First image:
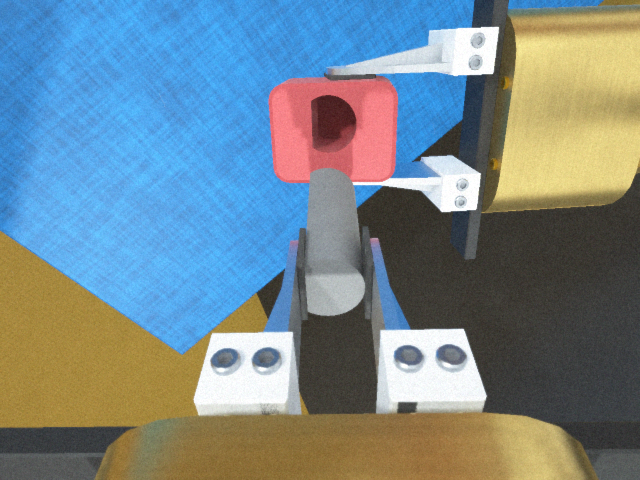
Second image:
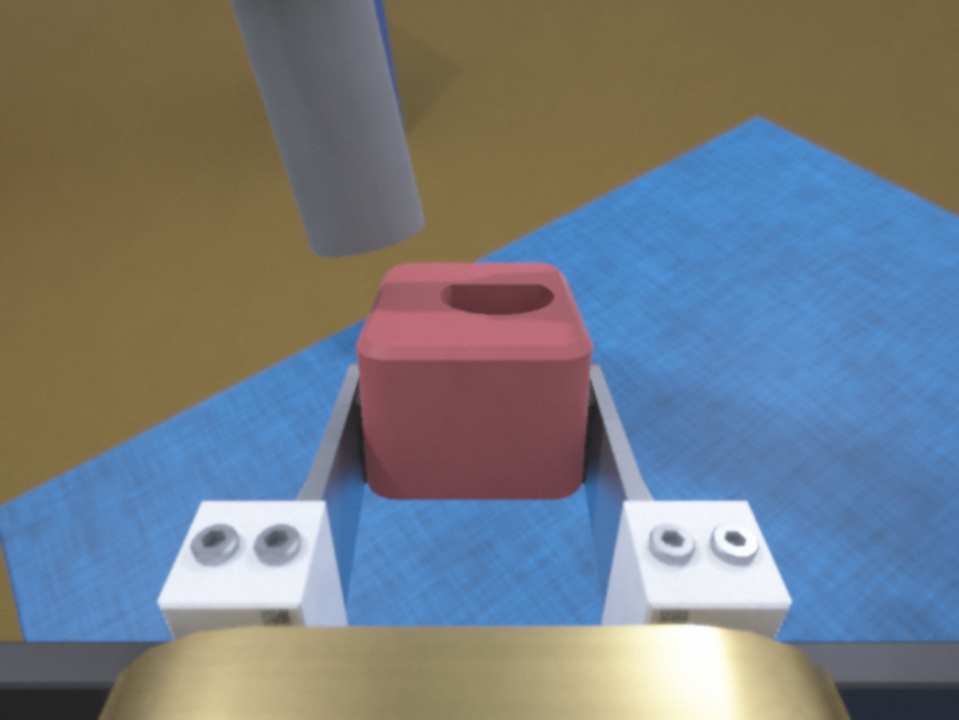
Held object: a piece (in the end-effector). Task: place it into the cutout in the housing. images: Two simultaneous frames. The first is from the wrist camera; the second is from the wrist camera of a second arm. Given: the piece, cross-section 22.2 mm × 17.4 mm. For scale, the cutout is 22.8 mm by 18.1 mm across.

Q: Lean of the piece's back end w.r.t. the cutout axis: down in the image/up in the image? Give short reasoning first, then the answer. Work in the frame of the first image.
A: Tip at (327, 193)
50 mm back along its center line: (327, 272)
If it were straight, that would be at (315, 246)
The difference has a component of 27.4 px down in the image
At about 2.93 px/mm, that's 27.4 / 2.93 = 9.4 mm
Its back end leans asin(9.4 / 50) = 11° that way, so its tip points up in the image
So: Down
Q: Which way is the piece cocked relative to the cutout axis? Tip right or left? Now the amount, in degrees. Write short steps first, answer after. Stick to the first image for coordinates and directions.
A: Tip at (327, 193)
50 mm back along its center line: (327, 272)
If it were straight, that would be at (315, 246)
The difference has a component of 12.1 px right
At about 3.28 px/mm, that's 12.1 / 3.28 = 3.7 mm
Its back end leans asin(3.7 / 50) = 4° that way, so its tip points left
So: Left, 4 degrees
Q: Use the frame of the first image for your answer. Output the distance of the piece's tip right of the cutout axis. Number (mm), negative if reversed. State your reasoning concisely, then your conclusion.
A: Tip at (327, 193), cutout at (328, 124)
Gap along the axis ≈ 12.0 mm
Pushed straight in, it lands at (329, 184)
Its miss has a component of 1.6 px right
Scale that way ≈ 2.41 px/mm
Offset = 1.6 / 2.41 = 0.7 mm
So: 0.7
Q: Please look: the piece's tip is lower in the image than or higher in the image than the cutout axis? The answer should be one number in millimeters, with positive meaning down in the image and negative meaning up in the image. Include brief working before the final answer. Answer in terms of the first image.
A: Tip at (327, 193), cutout at (328, 124)
Gap along the axis ≈ 12.0 mm
Pushed straight in, it lands at (329, 184)
Its miss has a component of 59.4 px down in the image
Scale that way ≈ 2.39 px/mm
Offset = 59.4 / 2.39 = 24.9 mm
So: 24.9
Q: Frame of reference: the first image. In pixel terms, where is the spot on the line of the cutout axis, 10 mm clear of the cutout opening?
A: (326, 129)
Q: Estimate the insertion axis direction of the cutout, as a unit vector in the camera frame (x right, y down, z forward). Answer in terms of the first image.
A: [0.09, -0.42, 0.90]
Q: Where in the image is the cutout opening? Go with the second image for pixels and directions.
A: (496, 294)
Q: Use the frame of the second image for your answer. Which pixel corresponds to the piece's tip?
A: (368, 234)
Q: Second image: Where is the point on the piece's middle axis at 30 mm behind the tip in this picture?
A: (321, 67)
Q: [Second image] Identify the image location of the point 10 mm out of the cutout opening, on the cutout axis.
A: (497, 245)
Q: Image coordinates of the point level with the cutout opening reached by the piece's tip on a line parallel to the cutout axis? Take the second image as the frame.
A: (372, 294)
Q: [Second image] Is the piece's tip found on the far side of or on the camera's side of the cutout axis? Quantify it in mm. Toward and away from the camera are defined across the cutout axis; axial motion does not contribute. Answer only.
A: Far side, 1.8 mm
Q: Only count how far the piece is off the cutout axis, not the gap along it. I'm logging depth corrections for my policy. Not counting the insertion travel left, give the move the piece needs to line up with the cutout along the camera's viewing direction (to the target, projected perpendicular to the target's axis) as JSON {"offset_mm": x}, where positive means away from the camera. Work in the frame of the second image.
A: {"offset_mm": -1.8}
